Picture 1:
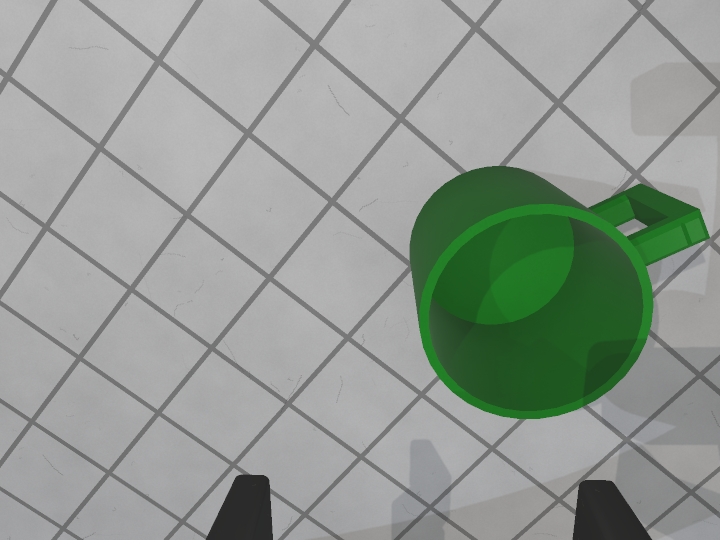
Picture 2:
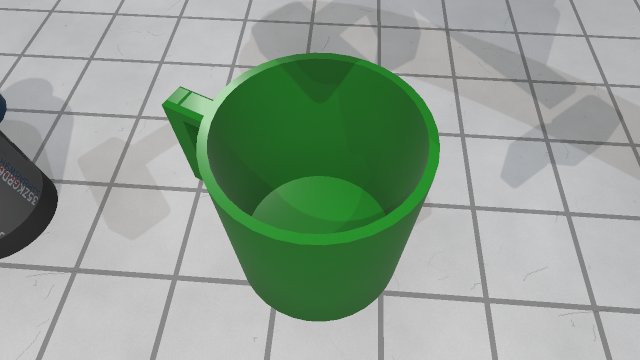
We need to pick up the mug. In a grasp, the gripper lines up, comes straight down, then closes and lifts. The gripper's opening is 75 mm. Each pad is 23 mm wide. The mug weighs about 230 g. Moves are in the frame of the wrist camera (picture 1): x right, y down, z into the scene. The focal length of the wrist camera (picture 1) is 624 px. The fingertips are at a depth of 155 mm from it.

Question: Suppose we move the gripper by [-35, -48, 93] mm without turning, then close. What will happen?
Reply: A finger hits the mug on the way in.

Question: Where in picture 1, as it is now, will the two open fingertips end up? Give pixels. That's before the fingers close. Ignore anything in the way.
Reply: [218, 302] and [406, 303]

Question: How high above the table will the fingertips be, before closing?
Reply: 65 mm

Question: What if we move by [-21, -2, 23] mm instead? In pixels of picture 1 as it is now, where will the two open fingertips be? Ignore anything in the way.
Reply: [210, 475] and [472, 479]

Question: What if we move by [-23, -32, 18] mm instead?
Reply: [198, 372] and [468, 375]

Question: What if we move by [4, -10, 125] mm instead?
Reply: [320, 382] and [488, 383]

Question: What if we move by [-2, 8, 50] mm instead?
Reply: [286, 480] and [515, 483]

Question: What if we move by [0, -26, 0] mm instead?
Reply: [271, 410] and [574, 414]

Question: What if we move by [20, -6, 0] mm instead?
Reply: [352, 489] and [657, 494]

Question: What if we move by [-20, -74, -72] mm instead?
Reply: [44, 169] and [611, 168]

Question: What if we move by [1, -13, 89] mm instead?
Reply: [305, 393] and [497, 395]
